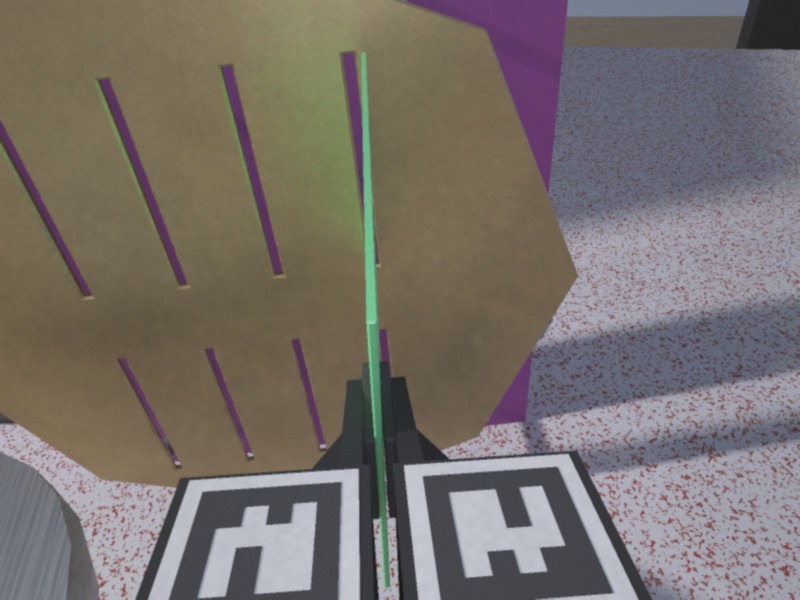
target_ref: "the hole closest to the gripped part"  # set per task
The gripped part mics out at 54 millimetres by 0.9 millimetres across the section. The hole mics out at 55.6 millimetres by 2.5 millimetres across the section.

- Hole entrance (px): (362, 173)
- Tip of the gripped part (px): (369, 169)
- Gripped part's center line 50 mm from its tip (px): (374, 300)
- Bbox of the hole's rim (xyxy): [342, 53, 378, 266]
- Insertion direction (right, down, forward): [-0.07, -0.61, 0.79]
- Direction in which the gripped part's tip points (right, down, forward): [-0.05, -0.63, 0.78]
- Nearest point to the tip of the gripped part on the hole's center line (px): (363, 176)
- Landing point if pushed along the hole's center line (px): (369, 166)
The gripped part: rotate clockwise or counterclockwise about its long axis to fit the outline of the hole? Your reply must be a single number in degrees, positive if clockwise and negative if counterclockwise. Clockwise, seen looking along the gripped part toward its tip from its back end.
-3
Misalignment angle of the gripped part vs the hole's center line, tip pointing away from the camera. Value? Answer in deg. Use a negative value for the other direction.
-1
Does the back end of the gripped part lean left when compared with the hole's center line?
Yes
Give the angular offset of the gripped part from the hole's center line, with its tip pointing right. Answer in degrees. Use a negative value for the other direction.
2
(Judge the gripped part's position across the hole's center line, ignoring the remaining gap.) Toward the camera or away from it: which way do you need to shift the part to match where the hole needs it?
Away
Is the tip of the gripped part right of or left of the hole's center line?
Right
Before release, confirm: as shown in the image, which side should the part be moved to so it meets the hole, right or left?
Left
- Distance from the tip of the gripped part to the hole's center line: 2.3 mm
